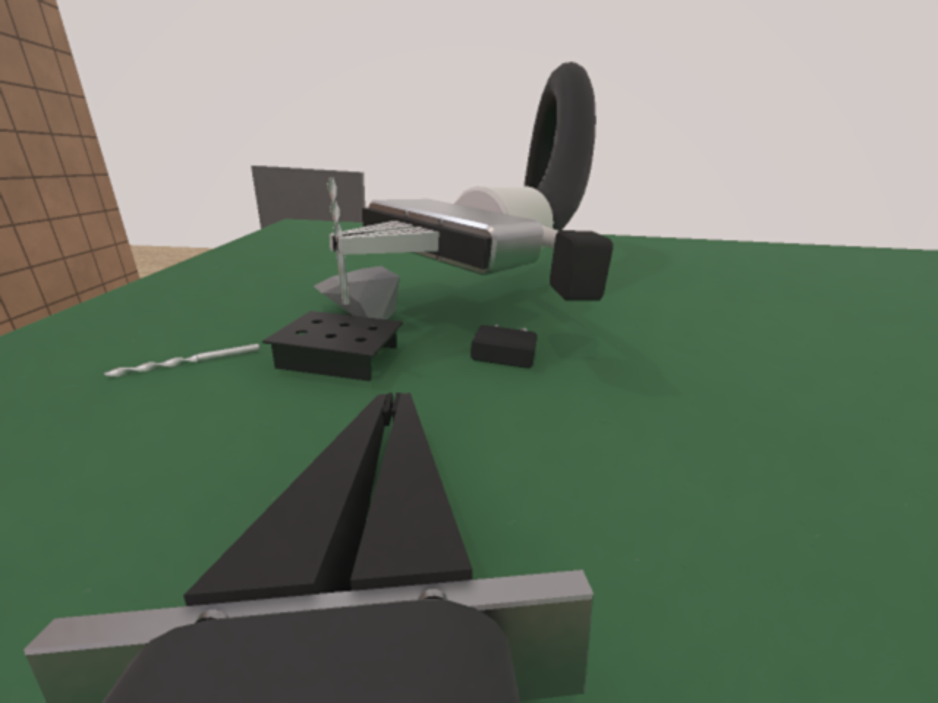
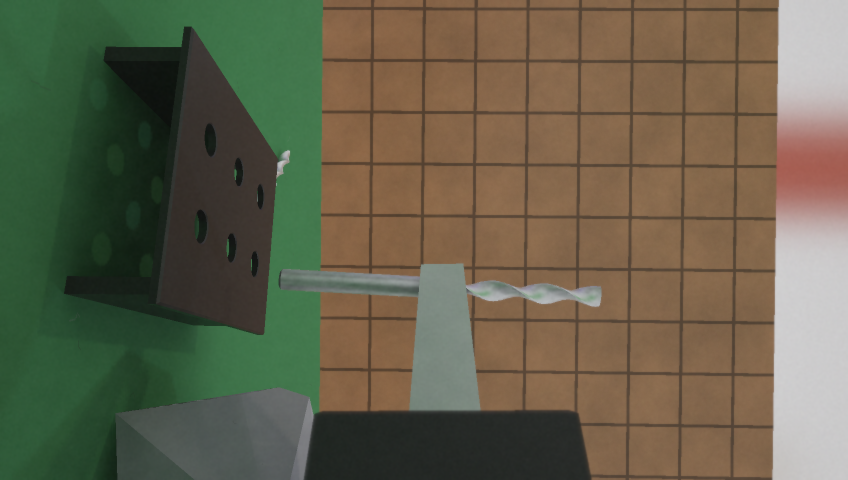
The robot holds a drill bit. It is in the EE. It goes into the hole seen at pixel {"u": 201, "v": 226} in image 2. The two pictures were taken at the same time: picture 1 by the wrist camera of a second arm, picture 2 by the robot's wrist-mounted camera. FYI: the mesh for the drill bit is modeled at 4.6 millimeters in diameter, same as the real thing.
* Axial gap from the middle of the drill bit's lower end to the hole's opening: 11 mm

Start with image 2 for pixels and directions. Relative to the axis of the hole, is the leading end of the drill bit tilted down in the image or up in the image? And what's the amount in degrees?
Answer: Up, 2.7 degrees
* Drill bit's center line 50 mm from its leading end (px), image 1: [335, 218]
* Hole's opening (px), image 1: [372, 328]
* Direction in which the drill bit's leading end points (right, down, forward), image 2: [-1.00, -0.06, -0.04]
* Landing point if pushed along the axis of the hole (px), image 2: [230, 278]
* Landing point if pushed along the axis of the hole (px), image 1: [347, 320]
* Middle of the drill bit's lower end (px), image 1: [346, 304]
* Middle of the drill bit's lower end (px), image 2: [280, 279]
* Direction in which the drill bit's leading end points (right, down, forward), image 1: [0.00, 0.92, 0.39]
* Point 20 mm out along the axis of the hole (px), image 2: [306, 227]
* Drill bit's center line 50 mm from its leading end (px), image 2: [505, 291]
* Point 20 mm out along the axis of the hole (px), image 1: [371, 296]

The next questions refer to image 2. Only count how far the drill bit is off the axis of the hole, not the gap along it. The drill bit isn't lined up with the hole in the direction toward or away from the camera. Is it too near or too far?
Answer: Too far

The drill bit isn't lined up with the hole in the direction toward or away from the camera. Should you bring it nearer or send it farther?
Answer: Nearer

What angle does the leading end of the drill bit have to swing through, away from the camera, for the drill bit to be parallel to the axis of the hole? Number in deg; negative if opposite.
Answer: 3.3

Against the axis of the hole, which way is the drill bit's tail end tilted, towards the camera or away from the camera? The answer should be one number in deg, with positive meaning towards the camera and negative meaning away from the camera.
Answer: -3.3

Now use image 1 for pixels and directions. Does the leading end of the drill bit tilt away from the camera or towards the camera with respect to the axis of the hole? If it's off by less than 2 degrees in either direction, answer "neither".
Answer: Towards

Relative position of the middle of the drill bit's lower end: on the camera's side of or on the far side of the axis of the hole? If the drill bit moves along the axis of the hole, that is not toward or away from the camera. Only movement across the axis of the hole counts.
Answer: Far side

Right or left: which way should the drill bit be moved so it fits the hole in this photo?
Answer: right

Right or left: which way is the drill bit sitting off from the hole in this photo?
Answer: left
